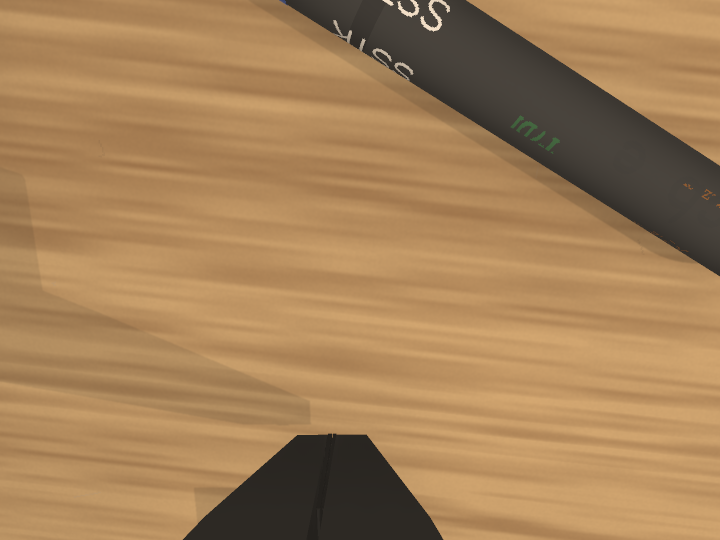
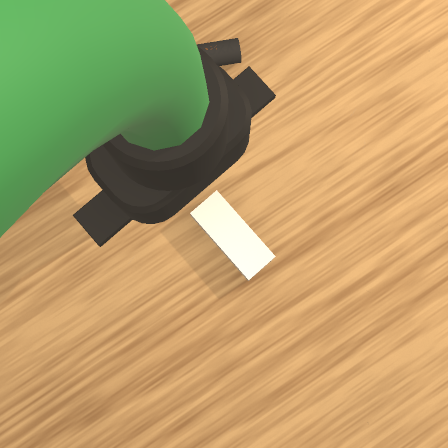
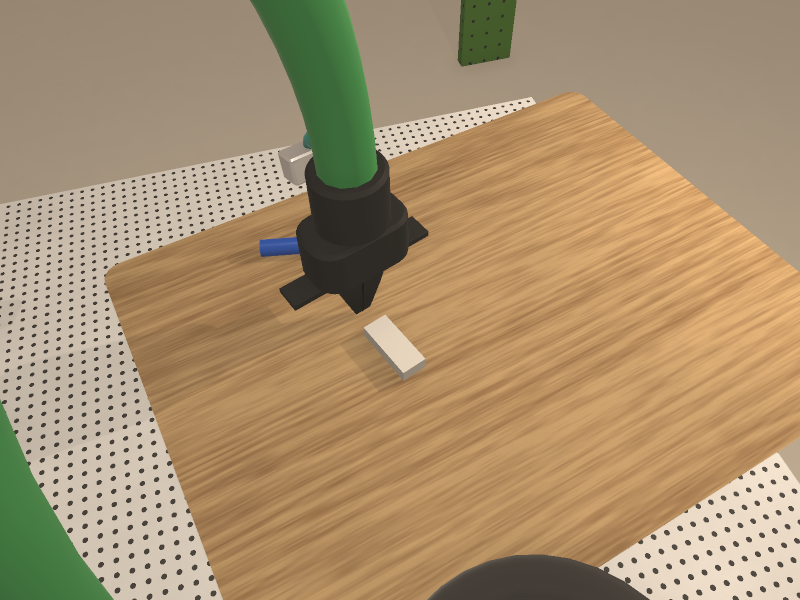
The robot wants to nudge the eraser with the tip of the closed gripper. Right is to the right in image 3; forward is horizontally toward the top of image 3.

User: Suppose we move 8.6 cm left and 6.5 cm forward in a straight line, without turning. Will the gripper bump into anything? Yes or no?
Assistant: Yes
